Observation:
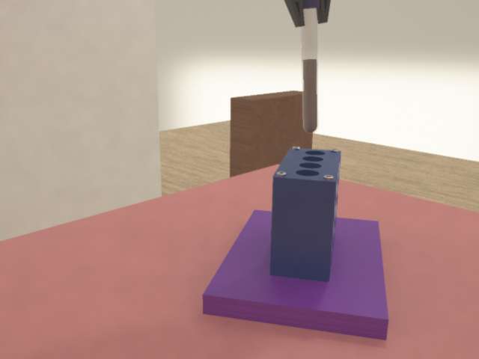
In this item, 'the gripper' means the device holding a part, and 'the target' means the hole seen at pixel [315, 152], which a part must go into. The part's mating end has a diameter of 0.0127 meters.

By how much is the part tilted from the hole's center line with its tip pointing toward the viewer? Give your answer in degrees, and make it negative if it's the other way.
-1
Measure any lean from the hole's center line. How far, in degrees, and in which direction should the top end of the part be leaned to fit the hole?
4° to the right
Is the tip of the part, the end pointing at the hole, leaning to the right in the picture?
Yes
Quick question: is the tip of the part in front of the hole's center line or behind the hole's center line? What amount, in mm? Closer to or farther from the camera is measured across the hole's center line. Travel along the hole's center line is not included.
Hard to tell from this view: probably between 1.0 mm behind and 16.0 mm behind. A closer look or another angle would help.
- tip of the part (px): (310, 133)
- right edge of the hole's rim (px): (325, 153)
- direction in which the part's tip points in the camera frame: [0.06, 0.96, 0.29]
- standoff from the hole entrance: 15.0 mm
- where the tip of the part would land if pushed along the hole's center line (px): (310, 151)
